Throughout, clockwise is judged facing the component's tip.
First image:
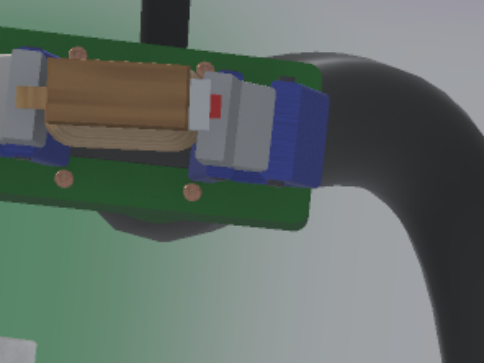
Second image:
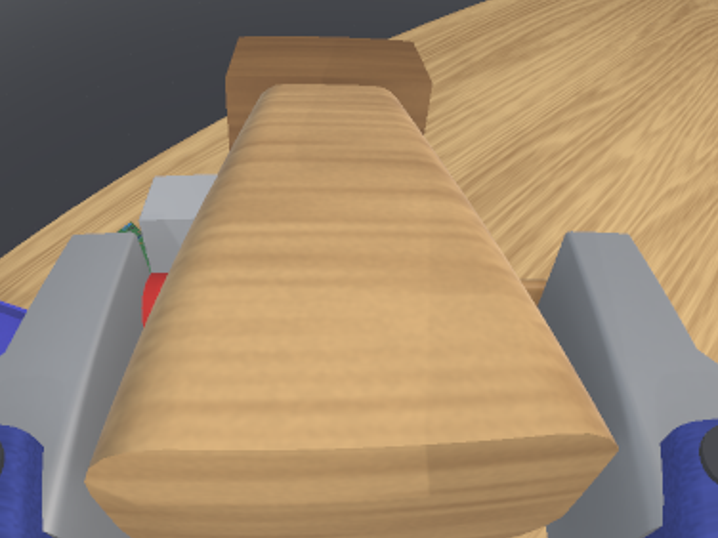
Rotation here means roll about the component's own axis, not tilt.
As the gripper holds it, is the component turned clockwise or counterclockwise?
Counterclockwise
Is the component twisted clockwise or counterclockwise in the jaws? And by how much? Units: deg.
4° counterclockwise
